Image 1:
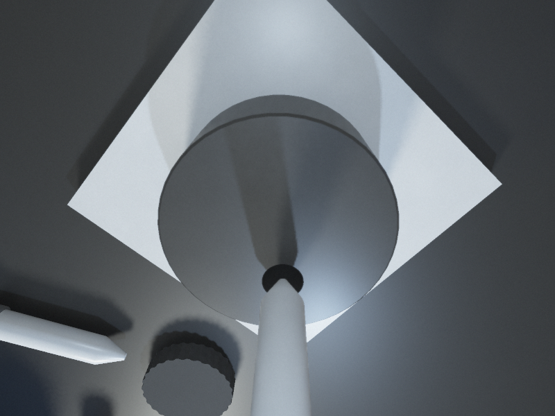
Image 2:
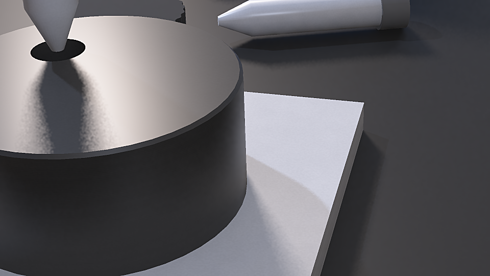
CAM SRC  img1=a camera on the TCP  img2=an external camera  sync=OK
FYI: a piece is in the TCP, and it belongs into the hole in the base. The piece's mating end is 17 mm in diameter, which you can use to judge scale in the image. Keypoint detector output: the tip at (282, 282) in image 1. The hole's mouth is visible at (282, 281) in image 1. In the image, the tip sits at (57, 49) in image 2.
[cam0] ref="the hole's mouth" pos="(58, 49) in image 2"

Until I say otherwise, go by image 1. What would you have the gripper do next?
It's lined up and straight, so push it straight in.
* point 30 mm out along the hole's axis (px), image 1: (282, 332)
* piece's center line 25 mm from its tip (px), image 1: (282, 323)
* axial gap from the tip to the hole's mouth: 0.2 mm
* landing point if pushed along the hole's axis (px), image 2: (57, 49)
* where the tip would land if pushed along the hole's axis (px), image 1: (282, 282)
